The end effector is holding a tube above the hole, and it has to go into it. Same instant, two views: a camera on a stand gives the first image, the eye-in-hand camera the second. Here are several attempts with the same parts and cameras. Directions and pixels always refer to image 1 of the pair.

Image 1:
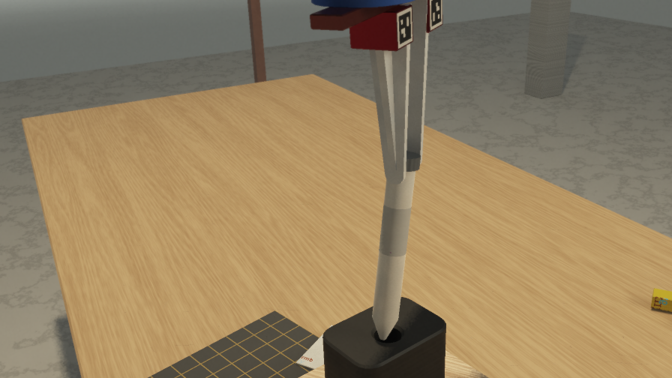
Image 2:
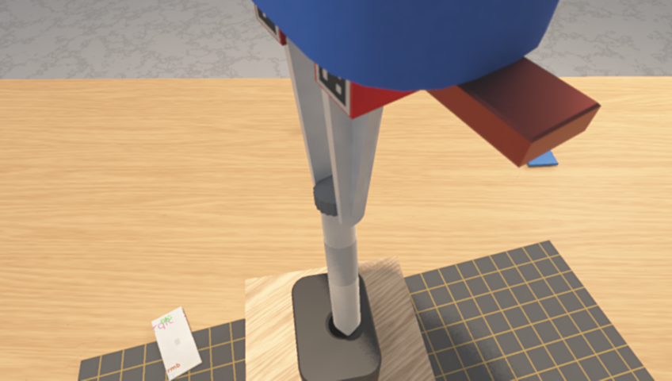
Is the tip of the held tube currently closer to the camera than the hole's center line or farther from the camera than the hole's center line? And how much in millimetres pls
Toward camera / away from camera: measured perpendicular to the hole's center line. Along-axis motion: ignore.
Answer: Closer, 6.0 mm
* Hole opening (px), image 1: (387, 332)
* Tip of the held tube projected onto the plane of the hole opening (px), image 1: (382, 339)
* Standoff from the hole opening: 0.6 mm

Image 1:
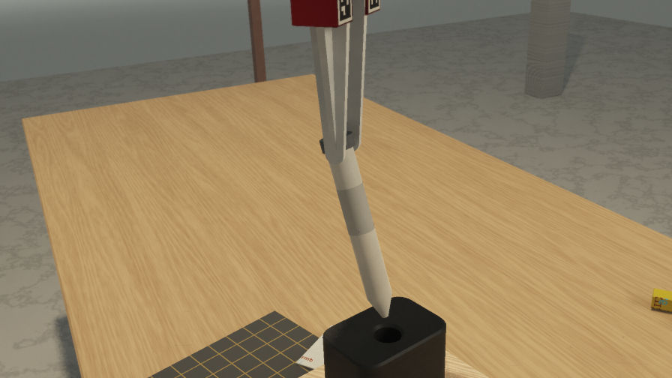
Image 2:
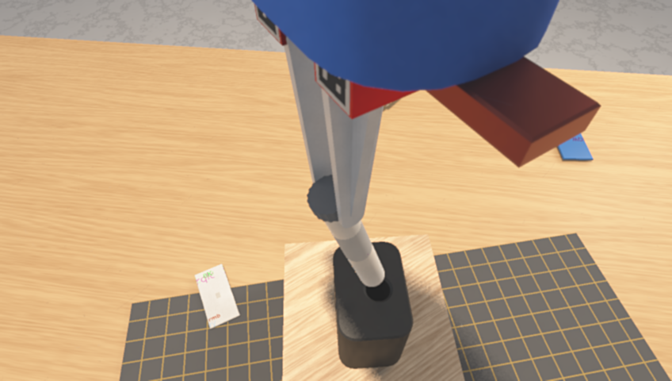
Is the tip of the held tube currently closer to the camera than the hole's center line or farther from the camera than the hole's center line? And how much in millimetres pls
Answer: Farther, 1.4 mm
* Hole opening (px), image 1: (387, 332)
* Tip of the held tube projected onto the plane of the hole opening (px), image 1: (385, 331)
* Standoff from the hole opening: 10.3 mm
